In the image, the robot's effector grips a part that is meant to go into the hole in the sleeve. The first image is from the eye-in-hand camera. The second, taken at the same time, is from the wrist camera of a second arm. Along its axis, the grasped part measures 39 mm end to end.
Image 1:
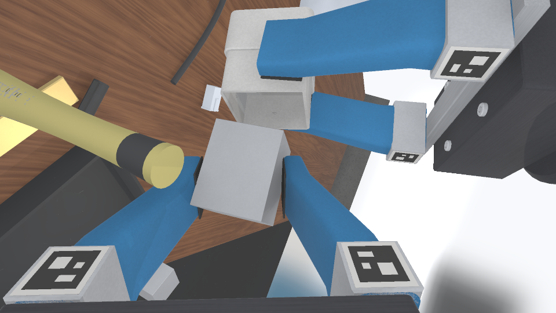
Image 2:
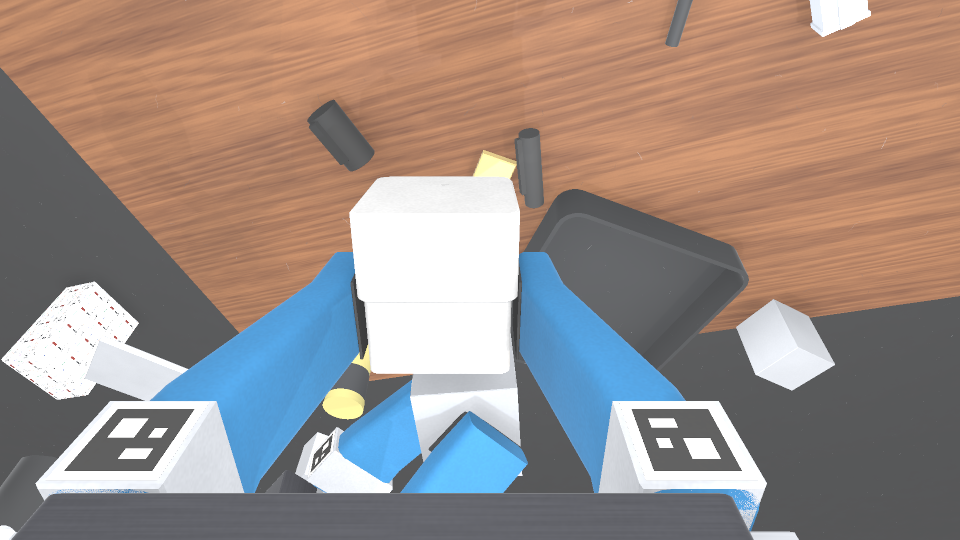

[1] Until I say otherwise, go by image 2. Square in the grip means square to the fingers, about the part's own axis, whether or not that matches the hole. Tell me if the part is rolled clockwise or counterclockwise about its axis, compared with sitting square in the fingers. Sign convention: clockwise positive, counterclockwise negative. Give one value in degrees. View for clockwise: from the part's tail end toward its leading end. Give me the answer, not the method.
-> -10

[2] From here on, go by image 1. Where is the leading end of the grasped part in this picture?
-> [256, 135]

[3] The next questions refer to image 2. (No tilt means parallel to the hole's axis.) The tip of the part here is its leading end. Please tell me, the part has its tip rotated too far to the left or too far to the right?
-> Too far to the left.

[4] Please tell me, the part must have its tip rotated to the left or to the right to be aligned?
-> To the right.

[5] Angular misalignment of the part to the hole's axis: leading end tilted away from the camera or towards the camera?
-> towards

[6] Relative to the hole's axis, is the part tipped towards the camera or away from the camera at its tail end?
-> away

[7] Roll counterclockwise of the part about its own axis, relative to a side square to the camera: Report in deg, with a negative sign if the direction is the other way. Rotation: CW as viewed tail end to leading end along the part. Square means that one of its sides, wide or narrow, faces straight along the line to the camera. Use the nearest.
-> 5

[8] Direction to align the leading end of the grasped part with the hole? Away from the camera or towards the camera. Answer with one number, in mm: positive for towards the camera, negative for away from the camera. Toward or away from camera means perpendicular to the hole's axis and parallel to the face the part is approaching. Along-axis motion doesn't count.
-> 6

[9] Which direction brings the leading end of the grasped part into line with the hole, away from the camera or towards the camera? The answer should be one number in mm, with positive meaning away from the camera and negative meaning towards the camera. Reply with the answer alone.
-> -6

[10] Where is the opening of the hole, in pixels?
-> [443, 338]

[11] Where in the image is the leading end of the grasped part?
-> [463, 356]

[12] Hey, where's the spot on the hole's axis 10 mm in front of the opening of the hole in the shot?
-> [444, 367]

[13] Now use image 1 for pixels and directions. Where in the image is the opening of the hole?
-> [268, 112]

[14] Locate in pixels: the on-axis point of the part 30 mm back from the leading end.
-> [240, 197]

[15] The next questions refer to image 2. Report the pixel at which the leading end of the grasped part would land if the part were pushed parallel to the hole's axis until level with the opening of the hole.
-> [463, 328]

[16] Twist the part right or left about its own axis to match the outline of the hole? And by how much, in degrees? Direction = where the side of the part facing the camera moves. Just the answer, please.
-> left, 1°

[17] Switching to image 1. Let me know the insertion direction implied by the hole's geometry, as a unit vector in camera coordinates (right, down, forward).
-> [0.09, -0.94, 0.34]

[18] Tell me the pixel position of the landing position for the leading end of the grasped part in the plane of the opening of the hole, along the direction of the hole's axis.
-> [258, 117]

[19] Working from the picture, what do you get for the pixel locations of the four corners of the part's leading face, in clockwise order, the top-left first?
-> [216, 118], [283, 129], [290, 151], [235, 140]

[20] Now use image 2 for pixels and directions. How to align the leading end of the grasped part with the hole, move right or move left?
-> left

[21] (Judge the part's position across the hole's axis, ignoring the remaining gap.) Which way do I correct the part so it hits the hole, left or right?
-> left
